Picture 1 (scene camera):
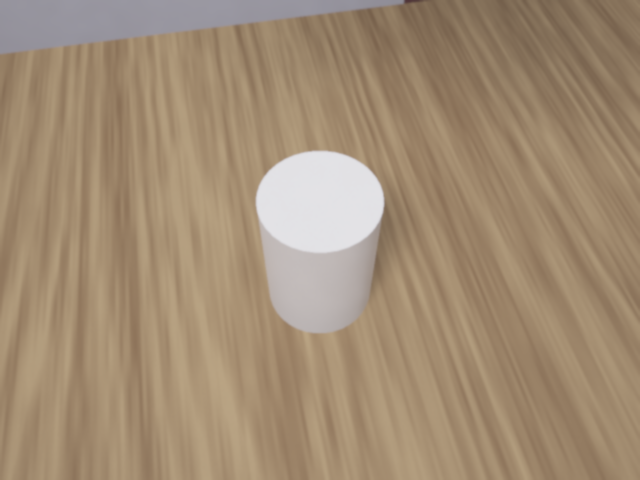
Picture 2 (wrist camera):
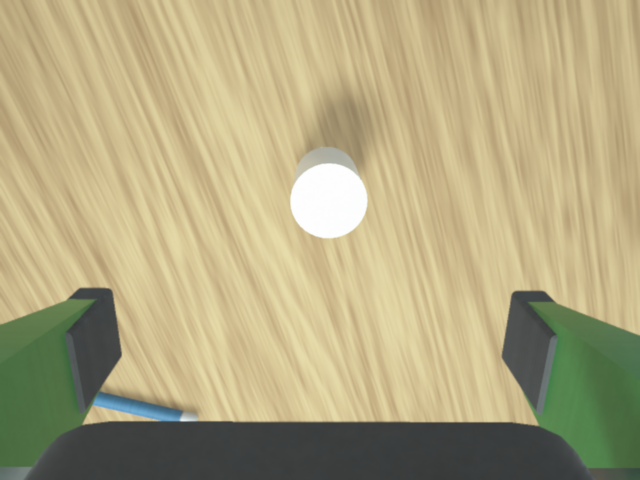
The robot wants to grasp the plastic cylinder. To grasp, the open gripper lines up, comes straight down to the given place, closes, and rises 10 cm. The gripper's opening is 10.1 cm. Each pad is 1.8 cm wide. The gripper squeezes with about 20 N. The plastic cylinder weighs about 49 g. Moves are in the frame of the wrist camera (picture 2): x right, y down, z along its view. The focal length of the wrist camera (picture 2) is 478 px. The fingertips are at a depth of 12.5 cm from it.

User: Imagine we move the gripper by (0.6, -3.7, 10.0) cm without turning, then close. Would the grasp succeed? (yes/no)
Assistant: no

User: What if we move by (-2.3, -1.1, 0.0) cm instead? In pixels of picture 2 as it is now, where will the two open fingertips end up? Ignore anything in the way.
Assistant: (30, 281) and (419, 284)

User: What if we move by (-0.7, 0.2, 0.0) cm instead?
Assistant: (91, 330) and (479, 332)

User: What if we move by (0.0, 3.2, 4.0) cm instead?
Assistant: (167, 396) and (460, 397)

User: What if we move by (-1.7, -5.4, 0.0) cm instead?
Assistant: (54, 114) and (442, 118)
